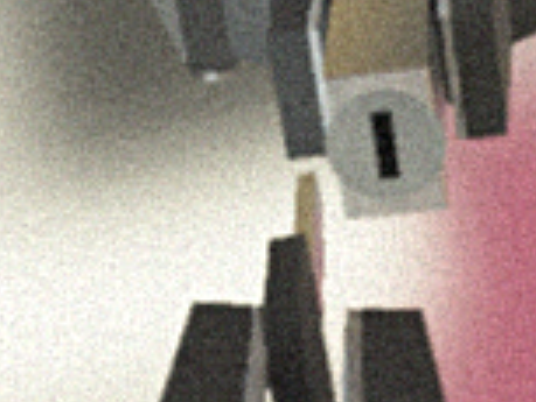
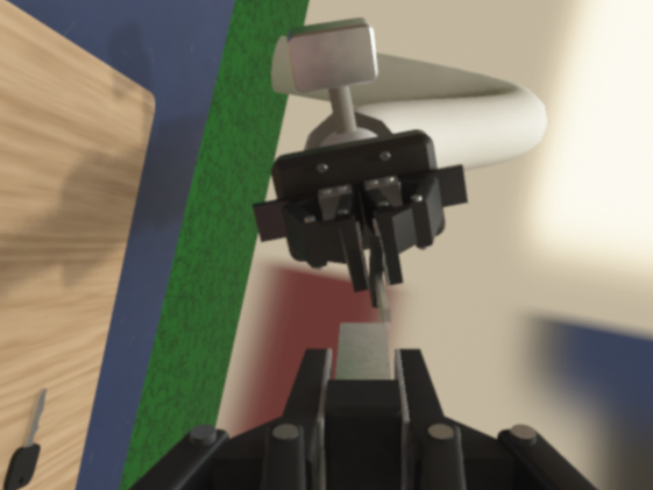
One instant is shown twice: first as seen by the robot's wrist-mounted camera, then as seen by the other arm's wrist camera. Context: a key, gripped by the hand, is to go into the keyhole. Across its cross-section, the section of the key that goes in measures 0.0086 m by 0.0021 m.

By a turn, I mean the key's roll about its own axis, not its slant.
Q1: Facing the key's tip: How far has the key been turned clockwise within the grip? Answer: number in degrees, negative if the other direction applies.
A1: 11

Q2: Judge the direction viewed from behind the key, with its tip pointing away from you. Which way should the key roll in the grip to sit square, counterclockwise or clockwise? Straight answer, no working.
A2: Clockwise

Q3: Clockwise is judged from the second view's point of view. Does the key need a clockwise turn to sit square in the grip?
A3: No

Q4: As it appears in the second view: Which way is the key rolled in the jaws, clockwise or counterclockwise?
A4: Clockwise
